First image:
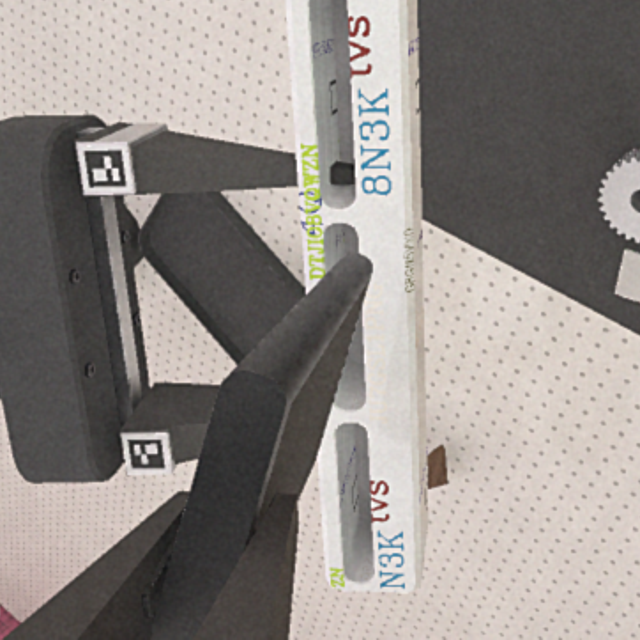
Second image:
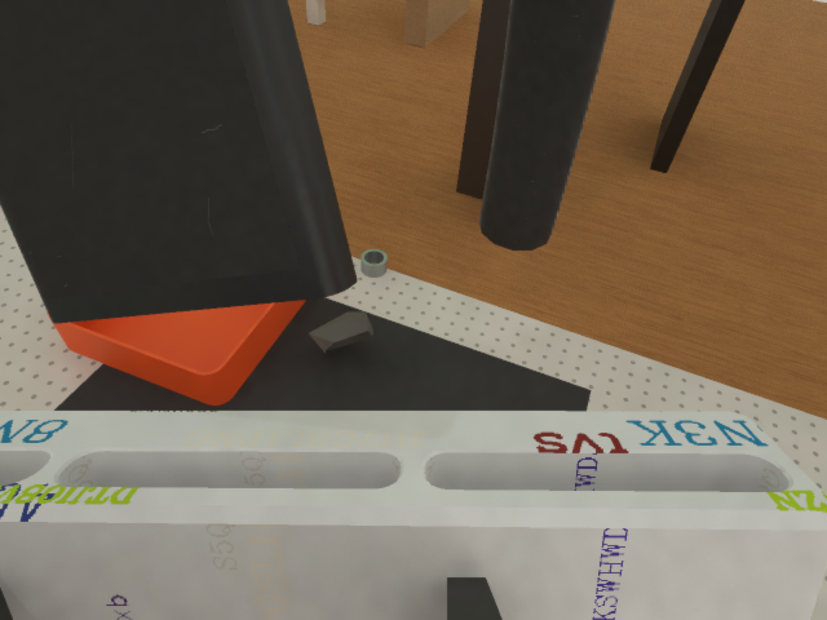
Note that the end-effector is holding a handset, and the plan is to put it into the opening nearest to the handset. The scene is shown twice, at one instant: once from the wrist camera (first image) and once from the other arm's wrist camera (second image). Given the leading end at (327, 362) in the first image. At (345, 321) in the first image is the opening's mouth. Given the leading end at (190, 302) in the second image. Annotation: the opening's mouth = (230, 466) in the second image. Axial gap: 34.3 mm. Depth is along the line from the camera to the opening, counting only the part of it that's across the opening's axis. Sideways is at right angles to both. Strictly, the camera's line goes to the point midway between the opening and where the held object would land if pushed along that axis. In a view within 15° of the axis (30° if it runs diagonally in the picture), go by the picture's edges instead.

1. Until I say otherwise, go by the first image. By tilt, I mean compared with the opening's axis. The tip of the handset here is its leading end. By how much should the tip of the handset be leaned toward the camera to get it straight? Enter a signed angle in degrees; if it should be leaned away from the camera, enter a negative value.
10°

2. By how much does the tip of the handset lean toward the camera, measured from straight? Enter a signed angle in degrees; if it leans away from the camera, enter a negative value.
-10°

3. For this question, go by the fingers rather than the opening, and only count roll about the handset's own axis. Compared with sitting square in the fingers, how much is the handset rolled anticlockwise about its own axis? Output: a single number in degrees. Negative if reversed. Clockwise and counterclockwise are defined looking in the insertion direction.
-17

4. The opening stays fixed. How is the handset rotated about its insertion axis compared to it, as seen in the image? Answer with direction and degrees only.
clockwise 17 degrees

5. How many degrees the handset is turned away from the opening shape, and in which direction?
17° clockwise

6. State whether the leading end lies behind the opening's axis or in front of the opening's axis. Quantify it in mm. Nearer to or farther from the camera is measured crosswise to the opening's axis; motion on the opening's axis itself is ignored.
In front, 3.1 mm

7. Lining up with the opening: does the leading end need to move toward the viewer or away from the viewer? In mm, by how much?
Away, 3.1 mm

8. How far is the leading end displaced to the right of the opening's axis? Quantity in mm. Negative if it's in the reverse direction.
0.2
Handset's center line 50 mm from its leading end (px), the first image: (288, 430)
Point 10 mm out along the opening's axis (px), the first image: (339, 334)
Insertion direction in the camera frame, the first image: [0.06, -0.28, 0.96]
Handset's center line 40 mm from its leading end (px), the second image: (106, 64)
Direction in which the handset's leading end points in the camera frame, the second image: [0.20, 0.93, 0.31]
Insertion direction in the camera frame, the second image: [0.02, 0.93, 0.36]
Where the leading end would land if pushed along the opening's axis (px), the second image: (219, 462)
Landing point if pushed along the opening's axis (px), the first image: (348, 313)
